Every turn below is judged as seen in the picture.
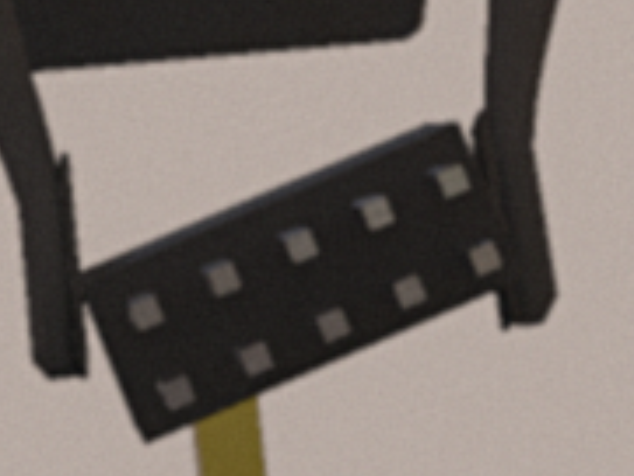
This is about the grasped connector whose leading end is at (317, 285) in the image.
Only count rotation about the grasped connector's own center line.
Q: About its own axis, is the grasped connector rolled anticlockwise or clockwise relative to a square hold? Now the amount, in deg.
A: Anticlockwise, 16.8°
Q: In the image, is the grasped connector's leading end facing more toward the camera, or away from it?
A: Toward
